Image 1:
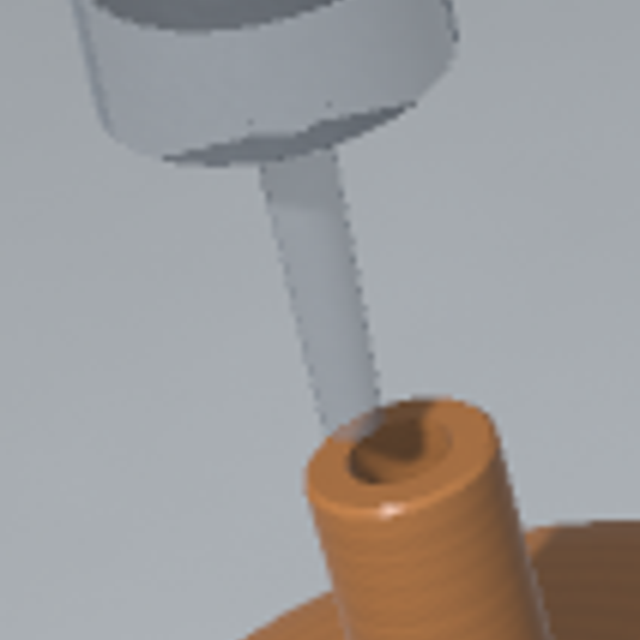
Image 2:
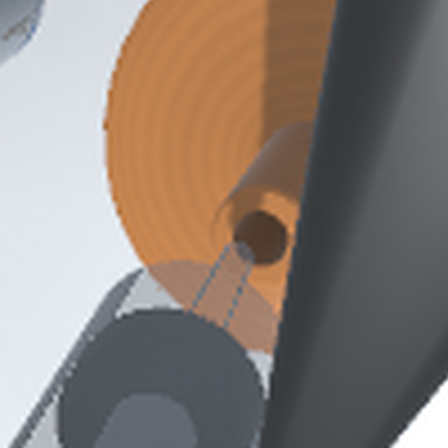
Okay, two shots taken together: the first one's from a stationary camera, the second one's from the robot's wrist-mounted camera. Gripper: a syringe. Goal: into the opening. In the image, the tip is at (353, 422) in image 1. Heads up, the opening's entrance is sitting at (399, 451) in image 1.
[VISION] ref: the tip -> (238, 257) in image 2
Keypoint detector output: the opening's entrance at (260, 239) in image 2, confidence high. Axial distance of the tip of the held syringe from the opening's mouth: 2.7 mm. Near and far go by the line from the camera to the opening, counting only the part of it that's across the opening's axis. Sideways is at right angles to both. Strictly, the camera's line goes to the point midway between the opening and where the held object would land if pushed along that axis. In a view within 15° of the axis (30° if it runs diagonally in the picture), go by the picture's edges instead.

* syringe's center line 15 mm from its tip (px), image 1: (305, 196)
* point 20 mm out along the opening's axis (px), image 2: (209, 320)
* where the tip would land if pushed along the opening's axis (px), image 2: (244, 247)
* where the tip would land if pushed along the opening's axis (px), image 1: (364, 461)

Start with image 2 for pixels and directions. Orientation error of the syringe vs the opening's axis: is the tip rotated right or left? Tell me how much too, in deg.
3 degrees left

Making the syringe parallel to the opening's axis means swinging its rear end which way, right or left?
left

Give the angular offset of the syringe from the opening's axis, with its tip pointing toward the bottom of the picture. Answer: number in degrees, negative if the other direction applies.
0

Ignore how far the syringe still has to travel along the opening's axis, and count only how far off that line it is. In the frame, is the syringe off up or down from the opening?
down

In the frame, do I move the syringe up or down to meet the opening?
up

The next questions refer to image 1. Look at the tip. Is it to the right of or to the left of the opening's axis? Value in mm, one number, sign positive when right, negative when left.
-2

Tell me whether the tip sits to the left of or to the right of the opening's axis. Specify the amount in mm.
2 mm left
